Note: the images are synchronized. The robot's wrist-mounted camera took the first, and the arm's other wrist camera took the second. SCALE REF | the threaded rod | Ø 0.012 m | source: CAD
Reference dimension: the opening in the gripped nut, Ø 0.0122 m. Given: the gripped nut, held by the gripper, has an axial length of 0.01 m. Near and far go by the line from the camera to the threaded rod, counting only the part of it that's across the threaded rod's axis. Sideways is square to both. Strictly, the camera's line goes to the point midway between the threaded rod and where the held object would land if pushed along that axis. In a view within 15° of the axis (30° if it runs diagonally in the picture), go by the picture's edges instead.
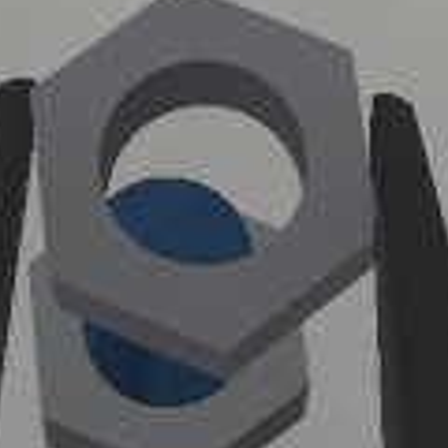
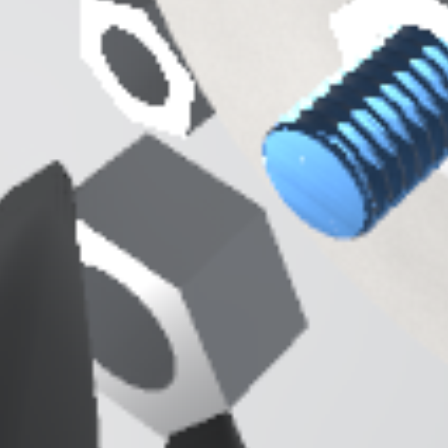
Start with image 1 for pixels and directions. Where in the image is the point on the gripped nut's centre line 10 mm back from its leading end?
[202, 162]
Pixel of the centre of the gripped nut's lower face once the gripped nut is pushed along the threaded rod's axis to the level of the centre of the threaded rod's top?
[202, 260]
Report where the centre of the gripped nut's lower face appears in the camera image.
[204, 201]
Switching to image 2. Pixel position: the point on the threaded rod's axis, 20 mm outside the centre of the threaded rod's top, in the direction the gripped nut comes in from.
[145, 332]
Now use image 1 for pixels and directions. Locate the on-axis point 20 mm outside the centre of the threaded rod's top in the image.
[165, 156]
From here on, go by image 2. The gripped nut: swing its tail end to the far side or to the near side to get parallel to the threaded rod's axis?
Far side
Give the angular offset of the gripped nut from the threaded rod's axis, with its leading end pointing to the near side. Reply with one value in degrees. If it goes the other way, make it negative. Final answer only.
-5
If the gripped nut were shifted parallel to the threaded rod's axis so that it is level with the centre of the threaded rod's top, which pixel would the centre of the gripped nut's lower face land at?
[297, 160]
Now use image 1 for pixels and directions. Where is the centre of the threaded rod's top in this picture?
[166, 257]
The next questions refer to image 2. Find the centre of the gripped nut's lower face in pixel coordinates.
[196, 247]
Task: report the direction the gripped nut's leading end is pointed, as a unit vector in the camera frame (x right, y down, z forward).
[0.63, -0.55, 0.54]
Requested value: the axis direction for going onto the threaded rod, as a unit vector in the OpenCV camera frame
[0.69, -0.56, 0.47]
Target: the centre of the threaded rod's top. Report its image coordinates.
[312, 184]
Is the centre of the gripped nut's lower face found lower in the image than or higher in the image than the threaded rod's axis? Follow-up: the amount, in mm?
Higher, 2.3 mm
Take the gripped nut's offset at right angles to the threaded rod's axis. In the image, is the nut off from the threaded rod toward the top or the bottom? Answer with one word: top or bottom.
top
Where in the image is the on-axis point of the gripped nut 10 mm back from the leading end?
[114, 325]
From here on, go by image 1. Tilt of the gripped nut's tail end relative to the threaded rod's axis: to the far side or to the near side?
Near side
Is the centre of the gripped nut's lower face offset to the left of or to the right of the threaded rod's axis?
Right
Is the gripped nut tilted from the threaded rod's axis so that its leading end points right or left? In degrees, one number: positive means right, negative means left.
1
